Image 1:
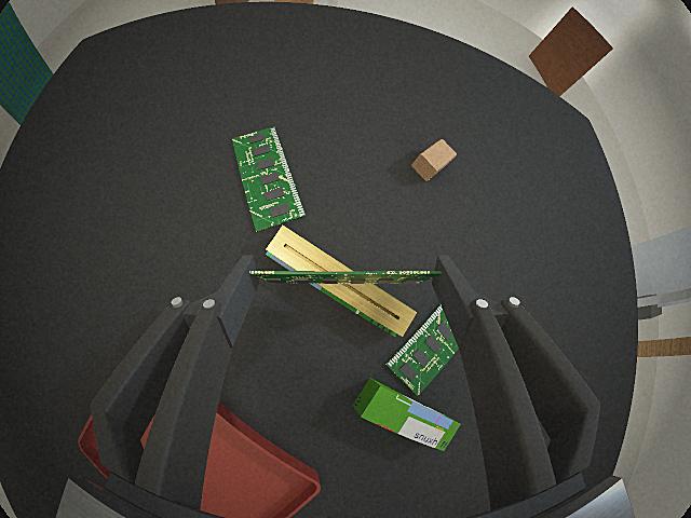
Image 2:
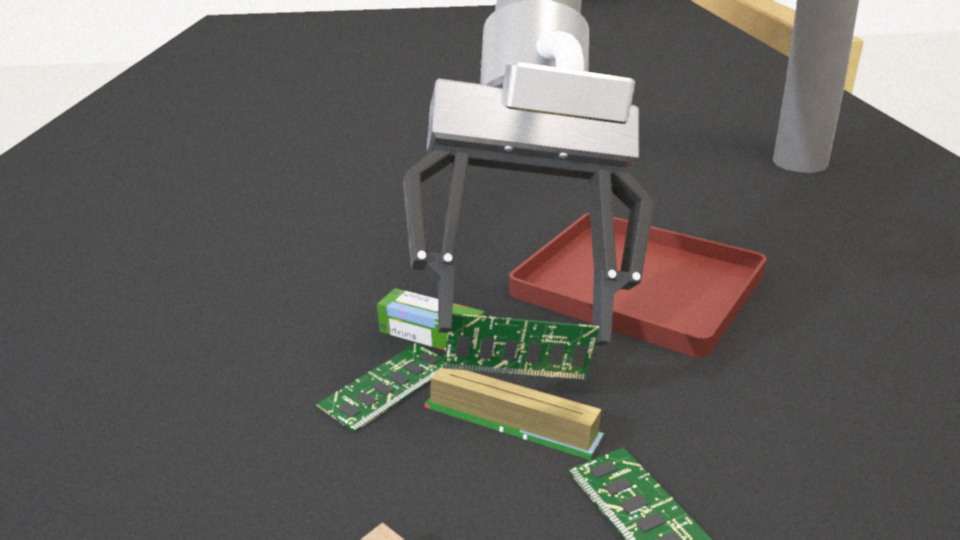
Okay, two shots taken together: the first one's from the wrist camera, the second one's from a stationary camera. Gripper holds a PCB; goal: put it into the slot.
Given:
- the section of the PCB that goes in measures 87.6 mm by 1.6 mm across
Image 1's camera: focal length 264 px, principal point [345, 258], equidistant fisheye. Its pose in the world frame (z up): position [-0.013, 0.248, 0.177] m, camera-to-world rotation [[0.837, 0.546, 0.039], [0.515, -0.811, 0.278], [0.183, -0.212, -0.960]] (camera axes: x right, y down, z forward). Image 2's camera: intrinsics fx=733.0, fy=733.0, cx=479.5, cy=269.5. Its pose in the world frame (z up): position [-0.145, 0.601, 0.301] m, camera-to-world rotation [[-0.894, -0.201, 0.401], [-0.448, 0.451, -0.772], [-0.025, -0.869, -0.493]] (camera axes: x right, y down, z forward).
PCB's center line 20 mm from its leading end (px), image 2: [521, 345]
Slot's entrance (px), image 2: [514, 393]
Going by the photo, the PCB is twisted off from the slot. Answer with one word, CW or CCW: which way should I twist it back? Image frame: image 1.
CW
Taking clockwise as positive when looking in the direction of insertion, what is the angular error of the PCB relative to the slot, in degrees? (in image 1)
-32°
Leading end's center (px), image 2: [515, 373]
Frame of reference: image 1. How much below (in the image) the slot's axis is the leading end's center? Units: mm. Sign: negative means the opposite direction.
0
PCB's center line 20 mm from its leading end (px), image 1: [345, 278]
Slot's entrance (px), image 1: [342, 282]
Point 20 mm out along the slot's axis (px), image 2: [515, 364]
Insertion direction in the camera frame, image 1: [-0.12, 0.11, 0.99]
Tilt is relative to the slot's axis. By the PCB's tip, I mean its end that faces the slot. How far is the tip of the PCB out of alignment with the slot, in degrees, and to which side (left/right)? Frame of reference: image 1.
7 degrees, right
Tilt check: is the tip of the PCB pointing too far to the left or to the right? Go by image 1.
right
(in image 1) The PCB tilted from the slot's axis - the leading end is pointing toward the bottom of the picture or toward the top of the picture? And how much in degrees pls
Down, 5 degrees
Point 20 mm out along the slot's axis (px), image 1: [346, 282]
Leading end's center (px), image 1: [345, 282]
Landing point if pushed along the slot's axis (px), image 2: [513, 393]
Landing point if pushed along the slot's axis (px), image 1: [342, 282]
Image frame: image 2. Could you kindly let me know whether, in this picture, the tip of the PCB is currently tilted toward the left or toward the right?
The tip is tilted toward the left.
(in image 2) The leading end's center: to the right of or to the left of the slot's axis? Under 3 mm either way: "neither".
neither
